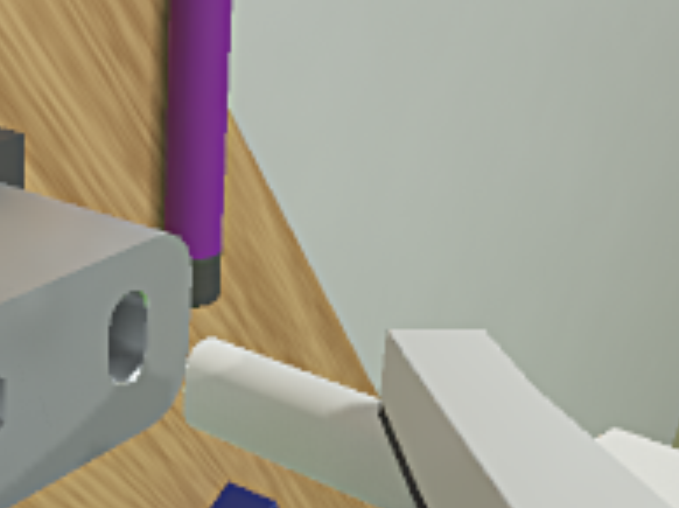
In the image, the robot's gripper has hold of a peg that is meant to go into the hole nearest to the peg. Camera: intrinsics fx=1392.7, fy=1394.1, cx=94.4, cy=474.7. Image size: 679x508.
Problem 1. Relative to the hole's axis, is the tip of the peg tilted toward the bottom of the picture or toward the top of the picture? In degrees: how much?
1° up
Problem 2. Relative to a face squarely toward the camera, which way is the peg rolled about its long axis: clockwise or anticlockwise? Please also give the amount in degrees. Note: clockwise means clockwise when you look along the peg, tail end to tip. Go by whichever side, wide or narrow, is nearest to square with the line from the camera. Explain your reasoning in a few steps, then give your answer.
Across its tip, its midline runs from (200, 425) to (204, 338)
Square to the camera, that would run from (184, 426) to (220, 338)
So it's rolled about 31° anticlockwise
Final answer: 31° anticlockwise
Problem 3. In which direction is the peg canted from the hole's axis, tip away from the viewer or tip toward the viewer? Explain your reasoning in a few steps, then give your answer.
If it were straight, the peg would be seen about 59° from end-on
It's seen about 53° from end-on
Its tail end leans 59 - 53 = 6° toward the viewer, so its tip points away from the viewer
Final answer: away
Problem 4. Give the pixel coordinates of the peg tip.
(202, 382)
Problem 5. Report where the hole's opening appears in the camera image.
(129, 338)
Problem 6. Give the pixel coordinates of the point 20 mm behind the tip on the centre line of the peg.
(315, 428)
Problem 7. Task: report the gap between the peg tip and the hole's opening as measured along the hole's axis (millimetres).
15.8
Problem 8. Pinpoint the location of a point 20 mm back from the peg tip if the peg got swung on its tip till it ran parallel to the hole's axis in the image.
(323, 427)
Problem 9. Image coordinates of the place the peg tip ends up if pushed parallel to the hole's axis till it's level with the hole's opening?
(116, 351)
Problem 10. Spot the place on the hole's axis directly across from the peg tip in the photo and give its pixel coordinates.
(215, 369)
